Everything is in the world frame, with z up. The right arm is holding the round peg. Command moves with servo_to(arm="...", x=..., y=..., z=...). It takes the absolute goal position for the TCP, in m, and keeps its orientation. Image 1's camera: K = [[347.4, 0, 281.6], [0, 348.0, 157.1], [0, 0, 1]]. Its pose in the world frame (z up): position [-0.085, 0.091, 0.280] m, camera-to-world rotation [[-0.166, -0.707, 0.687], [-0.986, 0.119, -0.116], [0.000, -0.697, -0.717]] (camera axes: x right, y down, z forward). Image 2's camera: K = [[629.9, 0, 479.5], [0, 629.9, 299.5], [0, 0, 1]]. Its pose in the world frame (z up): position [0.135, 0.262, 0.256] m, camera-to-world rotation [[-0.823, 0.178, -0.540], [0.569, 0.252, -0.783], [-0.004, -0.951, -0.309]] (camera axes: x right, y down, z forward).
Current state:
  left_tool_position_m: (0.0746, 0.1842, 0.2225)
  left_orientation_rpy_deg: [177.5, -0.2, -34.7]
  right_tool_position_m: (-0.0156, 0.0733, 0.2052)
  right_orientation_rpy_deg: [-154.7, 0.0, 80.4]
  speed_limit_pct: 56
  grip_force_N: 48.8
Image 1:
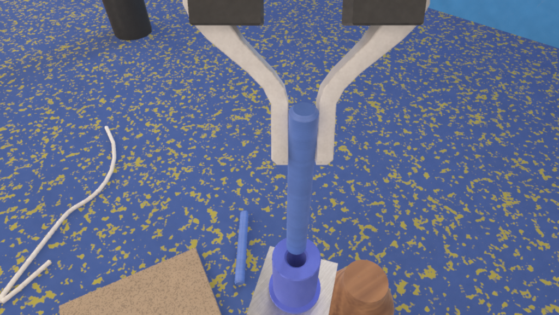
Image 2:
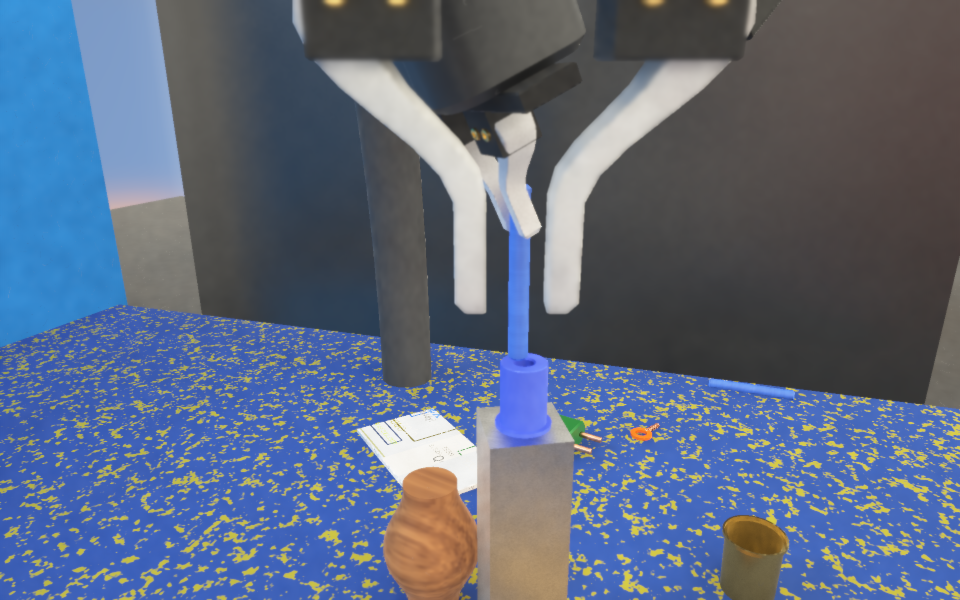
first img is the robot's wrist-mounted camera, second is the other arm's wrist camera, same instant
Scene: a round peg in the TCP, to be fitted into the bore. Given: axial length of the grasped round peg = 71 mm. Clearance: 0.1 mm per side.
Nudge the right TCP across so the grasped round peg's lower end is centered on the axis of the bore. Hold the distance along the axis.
servo_to(arm="right", x=-0.0187, y=0.0738, z=0.2052)

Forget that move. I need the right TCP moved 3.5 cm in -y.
servo_to(arm="right", x=-0.0156, y=0.0383, z=0.2052)
